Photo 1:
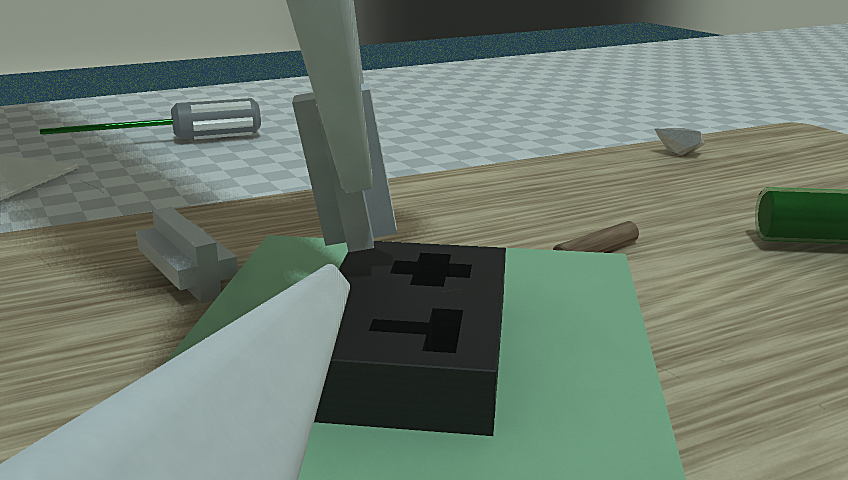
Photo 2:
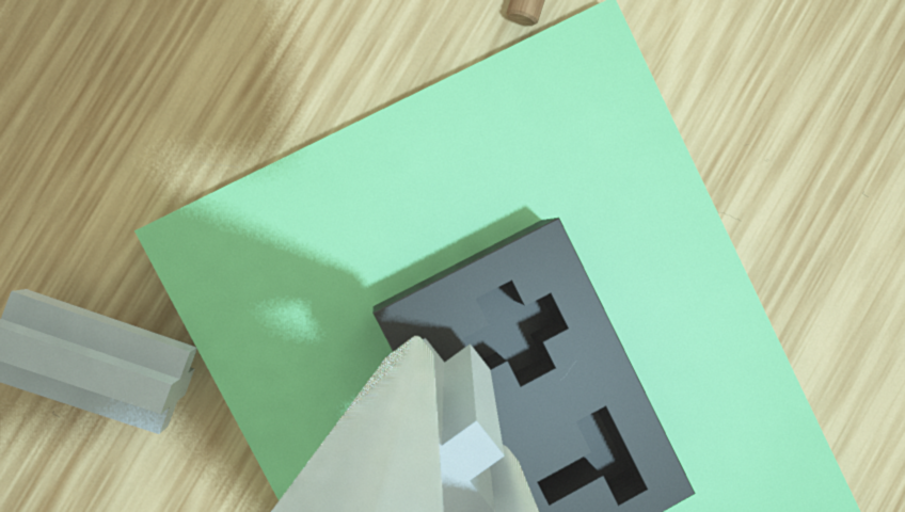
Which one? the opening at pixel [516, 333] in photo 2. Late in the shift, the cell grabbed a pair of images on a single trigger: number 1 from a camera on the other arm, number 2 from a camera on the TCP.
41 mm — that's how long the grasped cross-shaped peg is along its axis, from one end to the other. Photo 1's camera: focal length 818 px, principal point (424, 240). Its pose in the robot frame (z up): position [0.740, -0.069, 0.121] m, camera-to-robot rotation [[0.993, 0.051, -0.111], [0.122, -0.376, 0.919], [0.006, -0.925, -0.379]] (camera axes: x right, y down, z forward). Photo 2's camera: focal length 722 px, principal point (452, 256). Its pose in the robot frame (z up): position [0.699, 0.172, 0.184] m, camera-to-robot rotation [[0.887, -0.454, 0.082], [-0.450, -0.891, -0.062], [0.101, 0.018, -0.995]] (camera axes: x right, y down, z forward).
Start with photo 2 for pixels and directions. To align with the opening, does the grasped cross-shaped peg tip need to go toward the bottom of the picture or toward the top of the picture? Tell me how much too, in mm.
9 mm up

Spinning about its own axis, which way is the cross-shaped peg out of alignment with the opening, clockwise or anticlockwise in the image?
It's out anticlockwise.

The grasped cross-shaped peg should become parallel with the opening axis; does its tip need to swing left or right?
left

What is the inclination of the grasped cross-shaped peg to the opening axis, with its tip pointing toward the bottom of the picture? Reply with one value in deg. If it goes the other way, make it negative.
-8.0

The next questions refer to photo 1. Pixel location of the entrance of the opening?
(431, 268)

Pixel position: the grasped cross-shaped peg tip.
(361, 234)

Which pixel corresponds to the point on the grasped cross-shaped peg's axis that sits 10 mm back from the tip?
(354, 202)

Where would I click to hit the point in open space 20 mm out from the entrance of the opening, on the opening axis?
(432, 202)

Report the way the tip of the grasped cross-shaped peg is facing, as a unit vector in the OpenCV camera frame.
[0.15, 0.89, 0.43]

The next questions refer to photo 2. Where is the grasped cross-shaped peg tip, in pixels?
(441, 385)

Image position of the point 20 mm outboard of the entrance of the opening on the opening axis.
(535, 346)

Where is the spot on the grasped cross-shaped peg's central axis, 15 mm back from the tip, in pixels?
(440, 412)

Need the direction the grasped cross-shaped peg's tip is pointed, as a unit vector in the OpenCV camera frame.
[0.00, -0.16, 0.99]

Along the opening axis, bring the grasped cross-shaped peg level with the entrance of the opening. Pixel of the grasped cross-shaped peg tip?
(437, 376)

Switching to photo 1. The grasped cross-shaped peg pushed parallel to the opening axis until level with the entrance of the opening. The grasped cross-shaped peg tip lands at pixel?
(361, 265)
